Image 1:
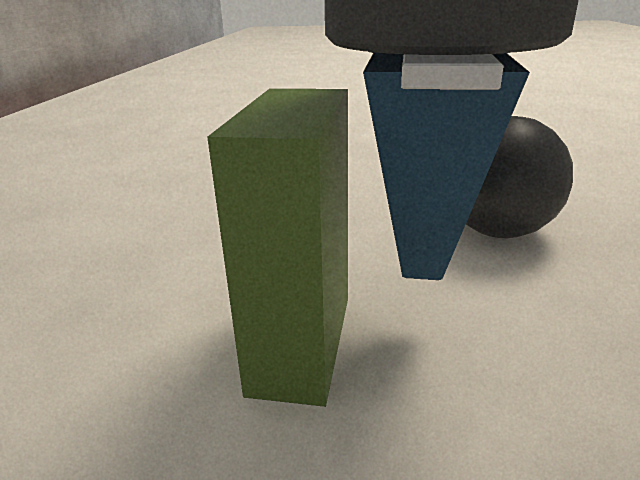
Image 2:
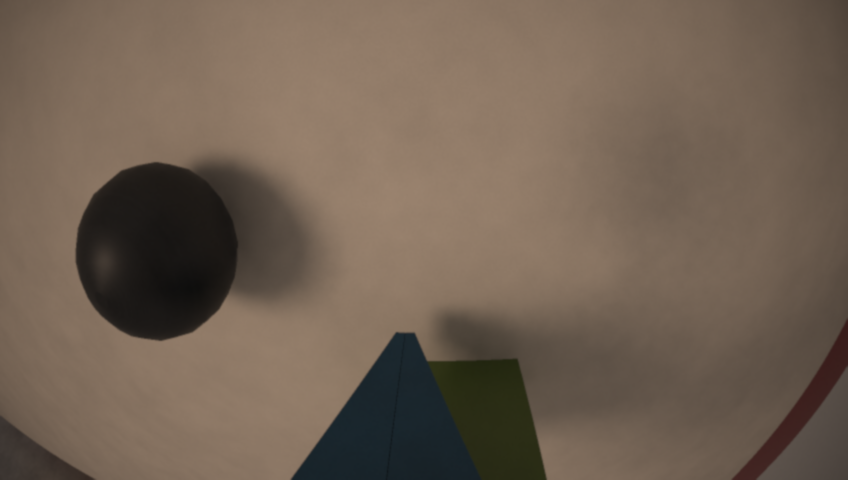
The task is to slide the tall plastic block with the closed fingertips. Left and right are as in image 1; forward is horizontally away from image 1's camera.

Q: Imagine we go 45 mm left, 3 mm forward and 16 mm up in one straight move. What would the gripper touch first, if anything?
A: The tall plastic block
